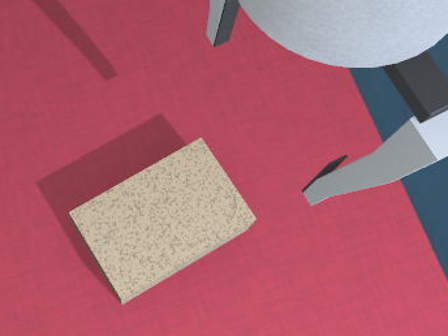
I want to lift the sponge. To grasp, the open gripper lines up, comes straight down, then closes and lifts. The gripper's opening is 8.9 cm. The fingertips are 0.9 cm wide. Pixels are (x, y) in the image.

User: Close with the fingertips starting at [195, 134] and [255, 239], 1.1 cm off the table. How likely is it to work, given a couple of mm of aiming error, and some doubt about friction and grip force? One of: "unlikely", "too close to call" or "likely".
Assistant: too close to call
